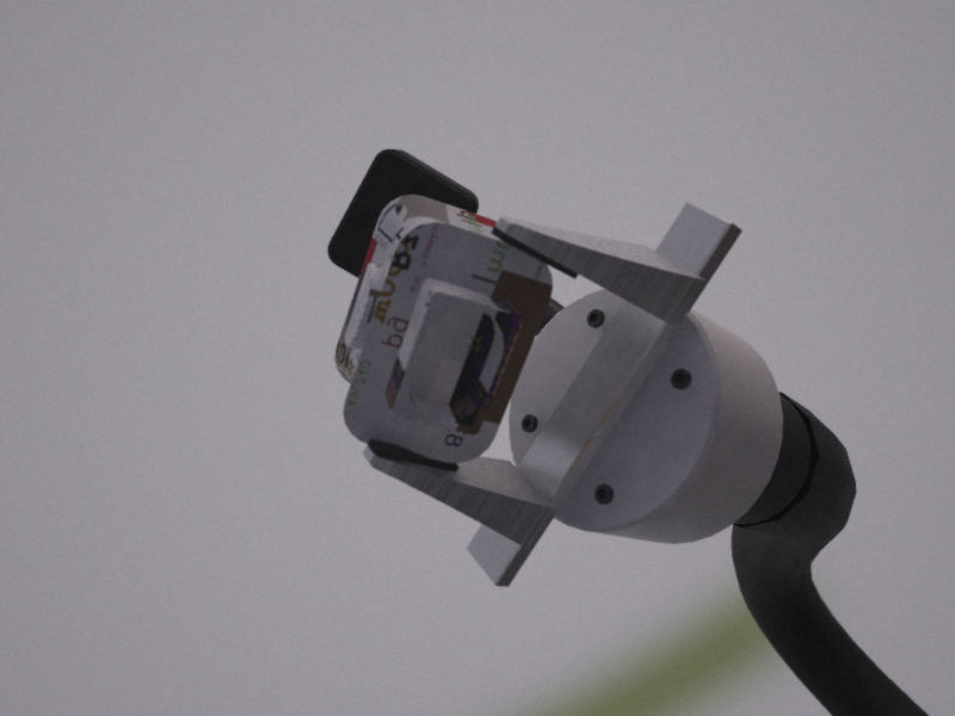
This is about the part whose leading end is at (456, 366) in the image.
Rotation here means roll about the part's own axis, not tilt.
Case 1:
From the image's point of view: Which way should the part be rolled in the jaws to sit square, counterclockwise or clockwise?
clockwise
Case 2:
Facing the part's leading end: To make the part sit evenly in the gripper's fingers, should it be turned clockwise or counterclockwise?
clockwise
